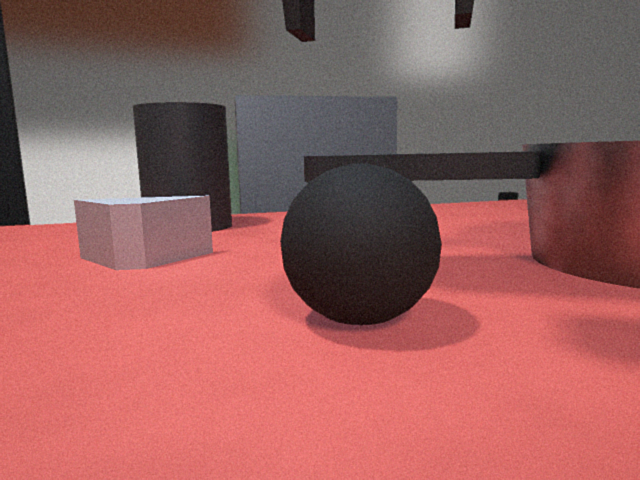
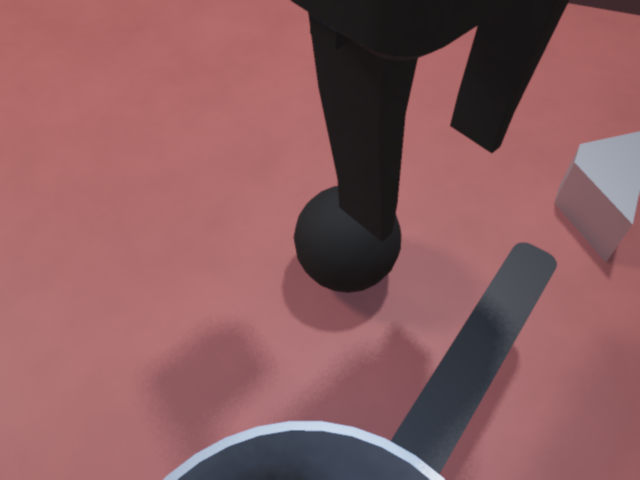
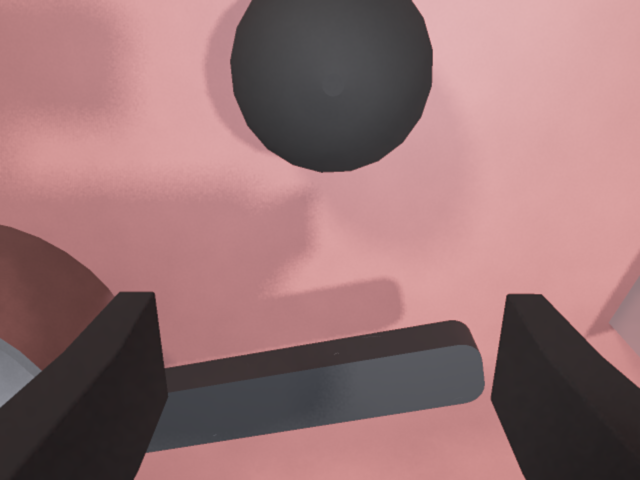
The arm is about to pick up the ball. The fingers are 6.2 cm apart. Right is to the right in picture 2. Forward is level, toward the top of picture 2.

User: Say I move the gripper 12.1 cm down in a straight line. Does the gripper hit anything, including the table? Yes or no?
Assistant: Yes
